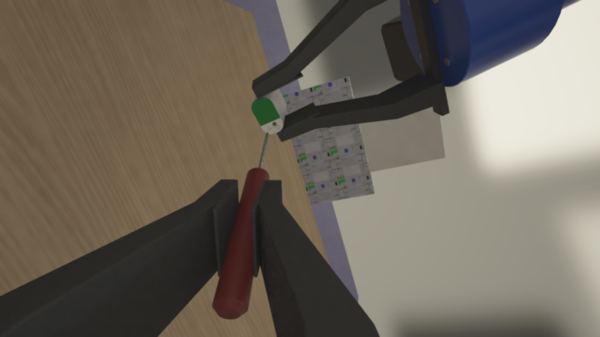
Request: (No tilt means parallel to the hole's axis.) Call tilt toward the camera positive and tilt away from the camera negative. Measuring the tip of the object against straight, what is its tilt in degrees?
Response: +5°

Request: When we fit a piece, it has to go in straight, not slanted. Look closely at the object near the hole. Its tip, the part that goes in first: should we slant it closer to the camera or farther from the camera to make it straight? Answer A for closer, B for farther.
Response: B

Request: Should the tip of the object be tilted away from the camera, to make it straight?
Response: Yes

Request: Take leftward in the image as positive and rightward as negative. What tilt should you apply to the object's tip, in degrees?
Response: -2°

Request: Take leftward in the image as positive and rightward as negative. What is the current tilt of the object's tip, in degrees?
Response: 2°

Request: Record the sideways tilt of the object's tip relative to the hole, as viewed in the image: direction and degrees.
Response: Left, 2°

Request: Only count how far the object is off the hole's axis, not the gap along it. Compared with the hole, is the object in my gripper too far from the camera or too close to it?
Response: It's too far from the camera.

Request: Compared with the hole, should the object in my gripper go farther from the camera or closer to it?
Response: It should go closer to the camera.

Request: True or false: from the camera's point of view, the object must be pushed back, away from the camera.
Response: False

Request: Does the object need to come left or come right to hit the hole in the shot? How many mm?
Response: Right, 2.4 mm
